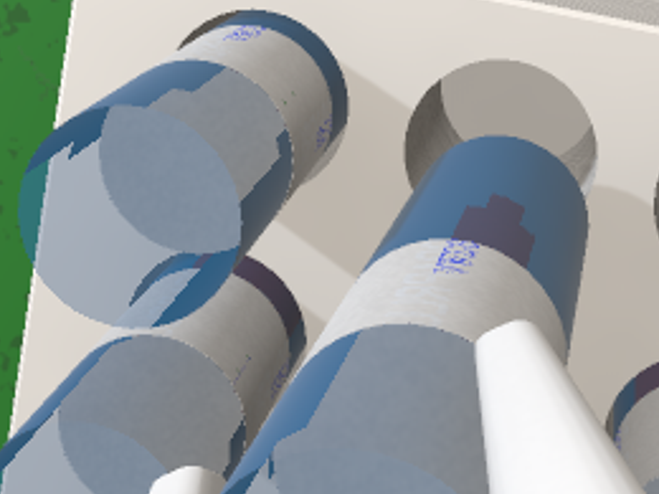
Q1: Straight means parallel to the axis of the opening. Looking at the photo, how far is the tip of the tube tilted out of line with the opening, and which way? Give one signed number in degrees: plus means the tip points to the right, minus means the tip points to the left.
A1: 2°
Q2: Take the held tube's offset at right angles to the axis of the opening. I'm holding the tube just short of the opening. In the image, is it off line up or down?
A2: down
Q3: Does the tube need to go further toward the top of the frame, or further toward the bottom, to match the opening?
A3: Further toward the top
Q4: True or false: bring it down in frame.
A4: False
